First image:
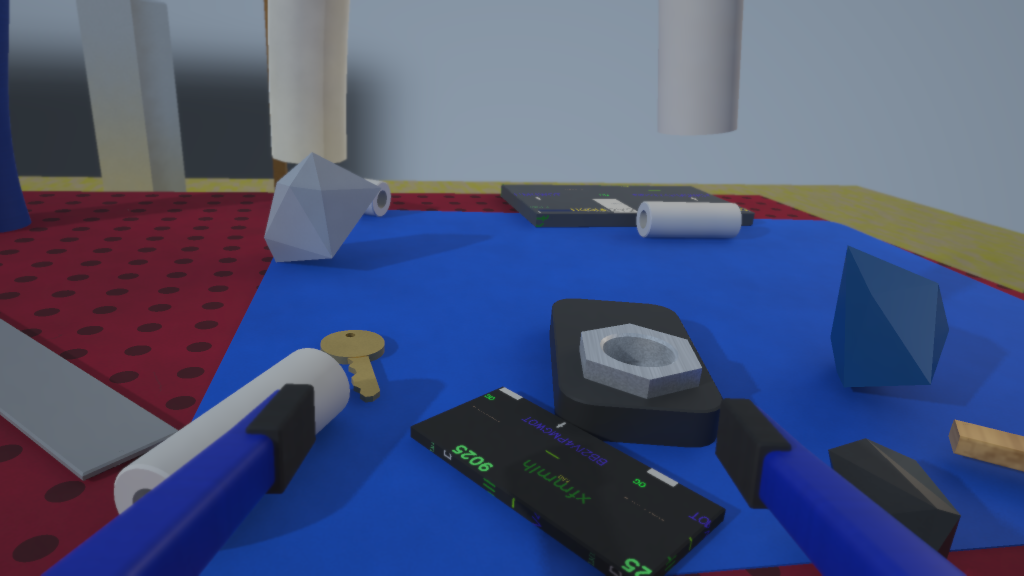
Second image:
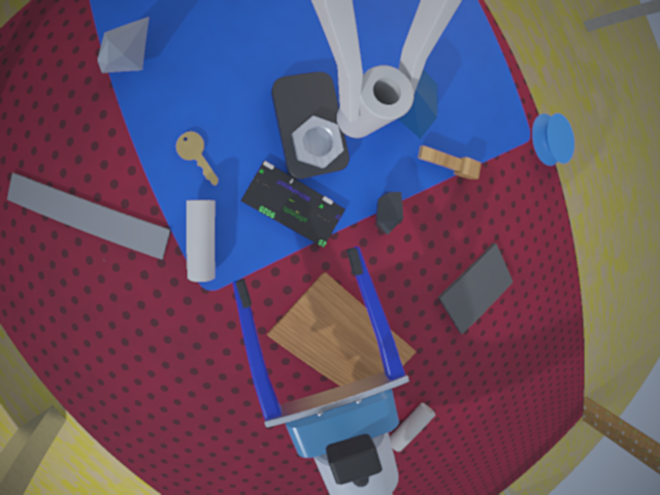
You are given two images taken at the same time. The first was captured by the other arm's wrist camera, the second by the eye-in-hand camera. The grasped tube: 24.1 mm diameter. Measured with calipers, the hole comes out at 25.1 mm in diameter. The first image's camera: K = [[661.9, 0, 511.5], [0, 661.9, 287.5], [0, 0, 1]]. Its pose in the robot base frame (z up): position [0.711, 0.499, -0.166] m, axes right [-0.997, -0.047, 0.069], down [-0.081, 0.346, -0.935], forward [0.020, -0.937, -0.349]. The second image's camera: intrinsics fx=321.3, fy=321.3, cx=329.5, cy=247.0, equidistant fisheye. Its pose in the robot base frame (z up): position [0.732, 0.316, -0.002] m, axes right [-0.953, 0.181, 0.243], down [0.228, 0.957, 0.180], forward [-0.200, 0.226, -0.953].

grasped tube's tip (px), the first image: (696, 129)
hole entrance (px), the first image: (639, 349)
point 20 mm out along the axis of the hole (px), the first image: (647, 295)
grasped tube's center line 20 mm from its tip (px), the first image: (698, 62)
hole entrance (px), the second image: (318, 141)
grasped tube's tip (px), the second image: (356, 118)
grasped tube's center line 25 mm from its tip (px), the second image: (365, 110)
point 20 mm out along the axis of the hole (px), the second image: (324, 138)
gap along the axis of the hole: 75.5 mm
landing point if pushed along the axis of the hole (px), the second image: (327, 136)
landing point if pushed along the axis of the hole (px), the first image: (661, 347)

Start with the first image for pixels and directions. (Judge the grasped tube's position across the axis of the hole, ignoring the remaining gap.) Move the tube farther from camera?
No

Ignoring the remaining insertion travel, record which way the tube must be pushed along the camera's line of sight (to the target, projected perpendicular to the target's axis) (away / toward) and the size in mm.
Toward, 4.5 mm

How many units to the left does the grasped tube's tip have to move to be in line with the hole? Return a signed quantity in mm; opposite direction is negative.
7.4

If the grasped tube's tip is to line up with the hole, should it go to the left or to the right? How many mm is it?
left, 7.4 mm

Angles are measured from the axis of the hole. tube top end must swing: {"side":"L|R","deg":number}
{"side":"R","deg":8}

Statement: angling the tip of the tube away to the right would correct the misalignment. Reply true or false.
false

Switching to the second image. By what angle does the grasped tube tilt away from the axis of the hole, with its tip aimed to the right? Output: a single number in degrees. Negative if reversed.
8
